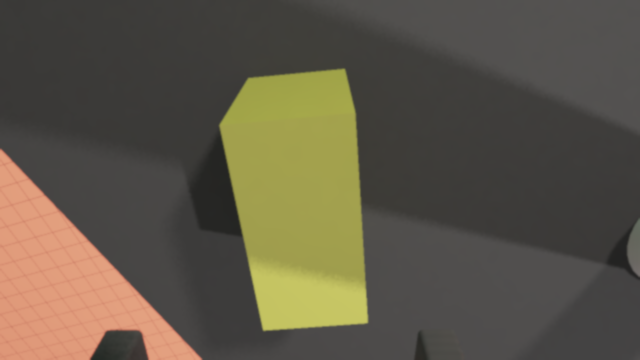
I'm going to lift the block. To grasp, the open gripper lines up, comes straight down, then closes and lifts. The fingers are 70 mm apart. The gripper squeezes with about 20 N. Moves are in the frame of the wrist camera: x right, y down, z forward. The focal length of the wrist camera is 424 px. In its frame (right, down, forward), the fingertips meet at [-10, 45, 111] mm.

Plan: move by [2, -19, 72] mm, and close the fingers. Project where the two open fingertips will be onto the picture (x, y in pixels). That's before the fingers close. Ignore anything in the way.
[219, 238] and [381, 238]

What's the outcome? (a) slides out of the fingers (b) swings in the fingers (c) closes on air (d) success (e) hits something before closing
c
